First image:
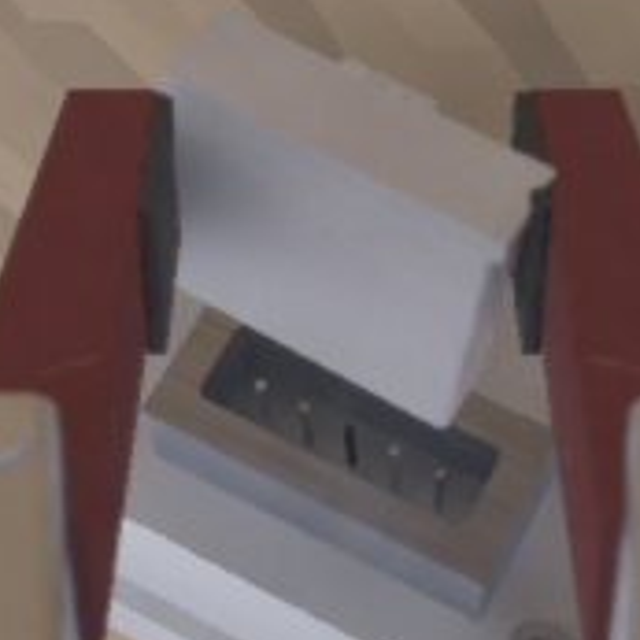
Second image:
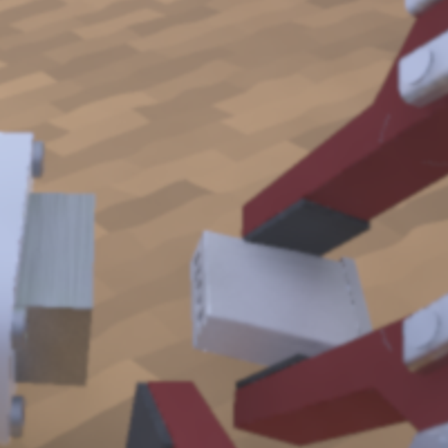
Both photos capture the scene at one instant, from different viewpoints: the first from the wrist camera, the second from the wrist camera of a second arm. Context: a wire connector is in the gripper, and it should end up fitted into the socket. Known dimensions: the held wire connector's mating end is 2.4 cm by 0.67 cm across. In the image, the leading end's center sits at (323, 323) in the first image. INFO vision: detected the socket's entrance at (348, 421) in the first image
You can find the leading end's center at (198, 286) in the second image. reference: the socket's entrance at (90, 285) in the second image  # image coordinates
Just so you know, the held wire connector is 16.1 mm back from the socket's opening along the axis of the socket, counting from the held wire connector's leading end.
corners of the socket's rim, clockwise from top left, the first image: (240, 321), (505, 449), (463, 529), (195, 394)
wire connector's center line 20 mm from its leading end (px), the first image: (350, 157)
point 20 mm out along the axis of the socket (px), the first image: (336, 319)
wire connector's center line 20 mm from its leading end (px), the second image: (329, 317)
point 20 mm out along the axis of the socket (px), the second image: (226, 290)
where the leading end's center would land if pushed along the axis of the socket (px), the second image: (90, 283)
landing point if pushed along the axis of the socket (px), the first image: (333, 405)
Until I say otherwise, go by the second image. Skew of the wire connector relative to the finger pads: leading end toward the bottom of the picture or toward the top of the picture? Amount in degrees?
up, 5.7 degrees
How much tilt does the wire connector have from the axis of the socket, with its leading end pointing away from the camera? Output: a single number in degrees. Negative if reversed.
-4.4
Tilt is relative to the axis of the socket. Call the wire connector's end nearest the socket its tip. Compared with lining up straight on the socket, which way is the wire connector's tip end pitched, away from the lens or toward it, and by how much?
Toward the lens, 4.4°
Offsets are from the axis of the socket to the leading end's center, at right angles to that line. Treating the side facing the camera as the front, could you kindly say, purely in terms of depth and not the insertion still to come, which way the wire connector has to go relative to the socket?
Toward the front
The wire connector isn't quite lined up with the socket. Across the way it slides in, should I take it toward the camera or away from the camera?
toward
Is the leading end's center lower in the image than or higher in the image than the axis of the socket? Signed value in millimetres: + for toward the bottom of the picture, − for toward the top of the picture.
0
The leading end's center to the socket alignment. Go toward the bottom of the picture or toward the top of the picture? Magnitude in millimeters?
0 mm
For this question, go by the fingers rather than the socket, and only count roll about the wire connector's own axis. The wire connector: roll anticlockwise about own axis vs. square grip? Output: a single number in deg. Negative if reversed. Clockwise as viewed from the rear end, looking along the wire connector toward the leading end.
-29.6
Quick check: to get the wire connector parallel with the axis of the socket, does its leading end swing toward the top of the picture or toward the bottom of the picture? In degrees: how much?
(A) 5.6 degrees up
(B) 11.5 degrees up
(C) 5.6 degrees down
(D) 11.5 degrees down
D
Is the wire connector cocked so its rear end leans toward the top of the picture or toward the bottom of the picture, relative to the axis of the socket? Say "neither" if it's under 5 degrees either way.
down
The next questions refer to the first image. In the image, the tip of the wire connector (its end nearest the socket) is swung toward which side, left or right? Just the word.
left
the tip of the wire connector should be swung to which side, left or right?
right
